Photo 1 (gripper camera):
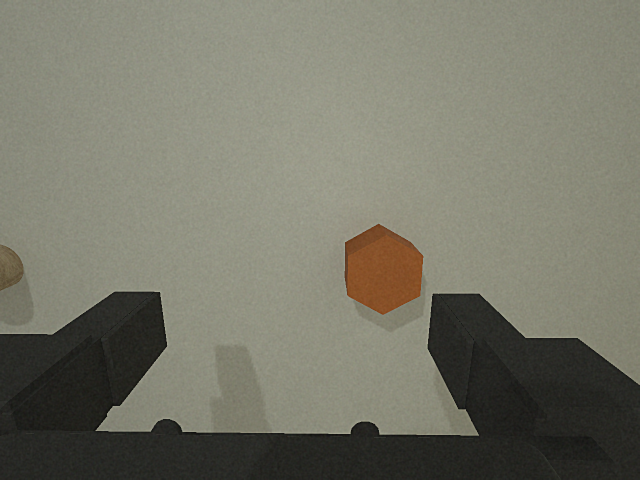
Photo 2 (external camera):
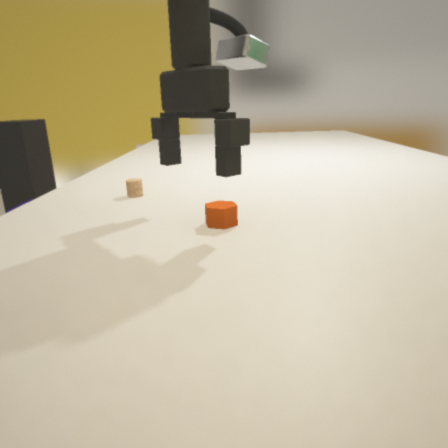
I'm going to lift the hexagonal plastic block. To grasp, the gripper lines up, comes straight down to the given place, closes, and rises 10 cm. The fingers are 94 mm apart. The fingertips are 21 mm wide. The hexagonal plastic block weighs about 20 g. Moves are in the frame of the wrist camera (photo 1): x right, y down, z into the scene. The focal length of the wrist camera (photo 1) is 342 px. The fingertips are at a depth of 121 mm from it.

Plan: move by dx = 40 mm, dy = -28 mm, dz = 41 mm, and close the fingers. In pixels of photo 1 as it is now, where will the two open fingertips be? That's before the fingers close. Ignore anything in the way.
(288, 240) and (486, 241)

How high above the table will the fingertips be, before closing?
11 mm

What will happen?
It's held firmly, and lifts cleanly.

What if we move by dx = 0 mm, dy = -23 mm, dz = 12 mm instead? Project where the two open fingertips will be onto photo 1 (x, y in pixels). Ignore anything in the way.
(178, 253) and (419, 254)

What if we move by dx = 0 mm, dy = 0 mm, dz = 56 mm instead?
(213, 294) and (394, 295)

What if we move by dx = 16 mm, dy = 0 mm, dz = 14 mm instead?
(220, 310) and (457, 312)
